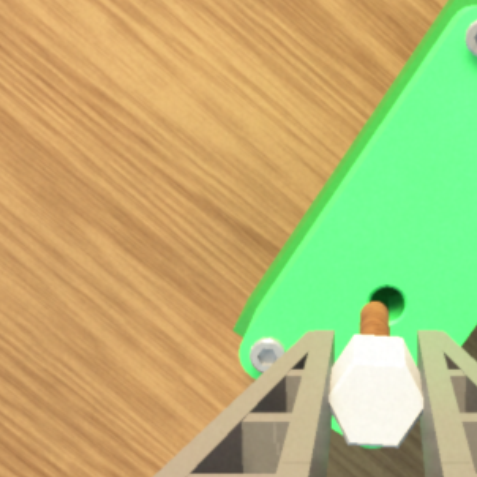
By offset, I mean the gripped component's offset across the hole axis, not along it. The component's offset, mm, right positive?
-2 mm
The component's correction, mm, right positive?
2 mm
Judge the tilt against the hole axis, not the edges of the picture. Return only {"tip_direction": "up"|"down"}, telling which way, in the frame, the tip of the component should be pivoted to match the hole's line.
{"tip_direction": "up"}
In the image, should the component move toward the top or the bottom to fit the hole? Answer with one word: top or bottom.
bottom
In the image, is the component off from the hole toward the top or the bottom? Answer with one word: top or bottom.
top
